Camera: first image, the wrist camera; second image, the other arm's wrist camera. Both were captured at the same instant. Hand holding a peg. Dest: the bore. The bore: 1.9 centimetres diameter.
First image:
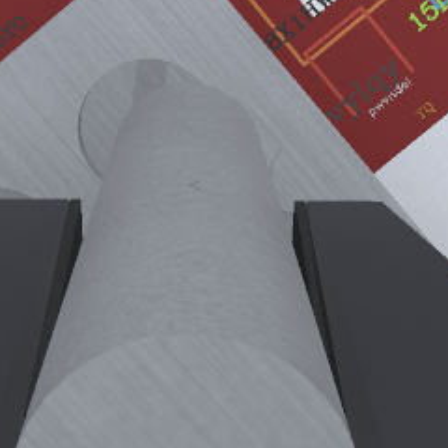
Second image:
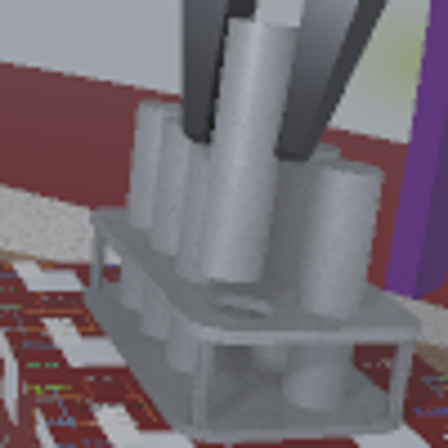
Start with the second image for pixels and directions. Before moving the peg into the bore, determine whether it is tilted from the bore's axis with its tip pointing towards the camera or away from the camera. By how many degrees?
3° towards
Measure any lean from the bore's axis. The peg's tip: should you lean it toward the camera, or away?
away
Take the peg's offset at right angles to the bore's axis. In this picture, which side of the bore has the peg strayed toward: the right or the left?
It has strayed toward the left.
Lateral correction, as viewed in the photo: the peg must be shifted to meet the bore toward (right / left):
Right
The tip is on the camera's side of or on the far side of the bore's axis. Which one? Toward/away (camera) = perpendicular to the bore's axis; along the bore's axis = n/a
Far side
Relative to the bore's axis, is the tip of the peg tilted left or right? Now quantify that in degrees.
1° left
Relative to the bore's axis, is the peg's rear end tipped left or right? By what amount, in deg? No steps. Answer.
1° right
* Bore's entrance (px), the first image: (148, 128)
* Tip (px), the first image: (187, 155)
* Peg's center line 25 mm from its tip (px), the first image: (187, 221)
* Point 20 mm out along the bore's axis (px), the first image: (140, 159)
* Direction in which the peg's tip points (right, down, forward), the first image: [-0.02, -0.12, 0.99]
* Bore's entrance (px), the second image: (240, 305)
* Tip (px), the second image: (227, 273)
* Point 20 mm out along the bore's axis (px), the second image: (249, 236)
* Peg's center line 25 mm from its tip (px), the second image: (241, 184)
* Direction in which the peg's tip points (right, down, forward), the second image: [-0.13, 0.95, 0.28]
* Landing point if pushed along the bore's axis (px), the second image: (224, 299)
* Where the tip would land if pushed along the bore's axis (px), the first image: (187, 143)
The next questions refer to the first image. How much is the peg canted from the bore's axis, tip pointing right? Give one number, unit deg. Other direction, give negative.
0
